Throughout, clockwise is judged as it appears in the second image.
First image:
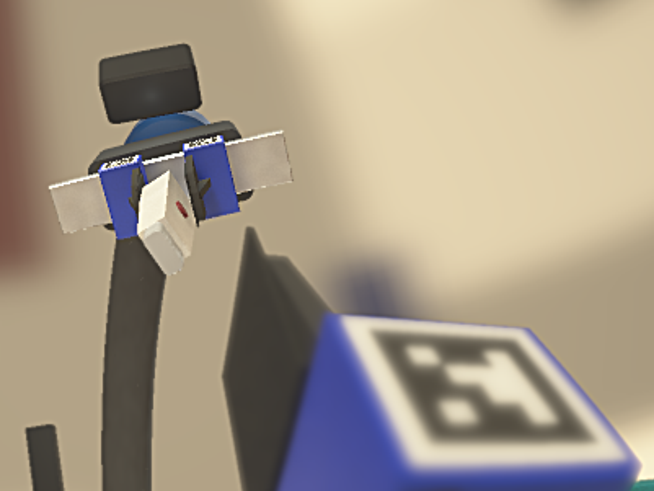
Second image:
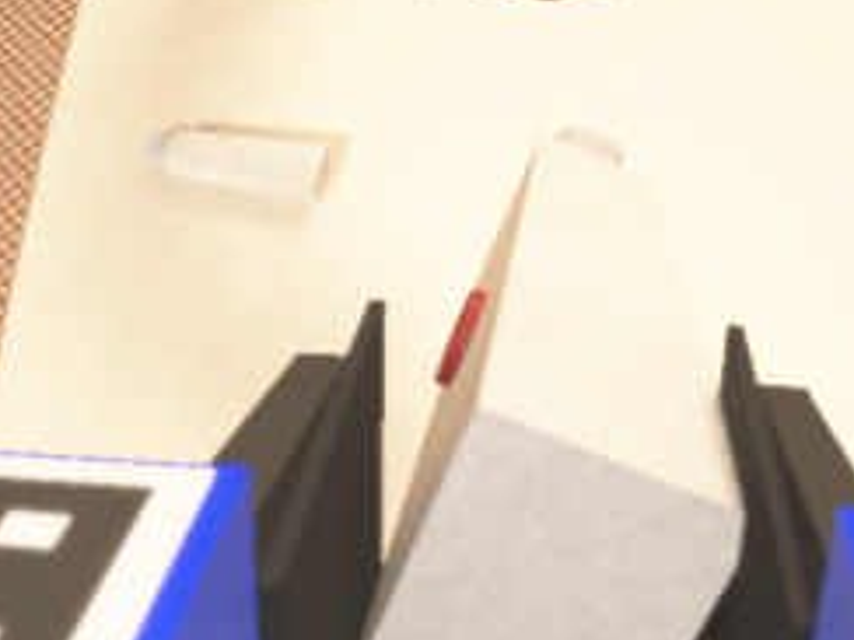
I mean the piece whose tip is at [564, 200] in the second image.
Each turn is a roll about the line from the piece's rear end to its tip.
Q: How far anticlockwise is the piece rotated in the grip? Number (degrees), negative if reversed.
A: -20
